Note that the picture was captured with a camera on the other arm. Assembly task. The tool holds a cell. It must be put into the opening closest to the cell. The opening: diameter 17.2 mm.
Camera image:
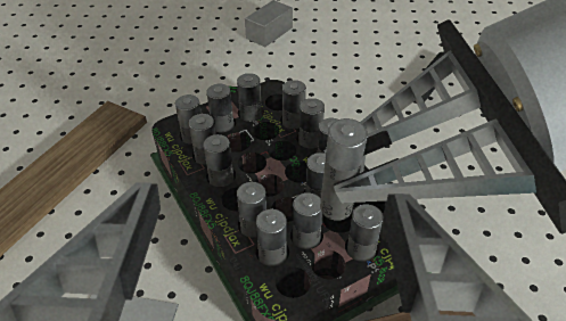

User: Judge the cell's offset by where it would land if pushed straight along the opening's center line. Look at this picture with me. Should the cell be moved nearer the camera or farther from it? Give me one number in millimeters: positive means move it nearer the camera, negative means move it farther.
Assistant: +5 mm
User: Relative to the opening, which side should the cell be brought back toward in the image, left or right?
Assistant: Left
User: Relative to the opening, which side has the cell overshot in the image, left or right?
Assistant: Right
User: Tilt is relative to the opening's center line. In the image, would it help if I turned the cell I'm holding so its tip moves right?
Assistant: Yes
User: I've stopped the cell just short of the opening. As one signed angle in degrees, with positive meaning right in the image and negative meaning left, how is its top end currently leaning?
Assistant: 2°
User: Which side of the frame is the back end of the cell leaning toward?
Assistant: Right
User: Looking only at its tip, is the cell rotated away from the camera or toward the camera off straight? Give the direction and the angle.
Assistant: Away from the camera, 6°
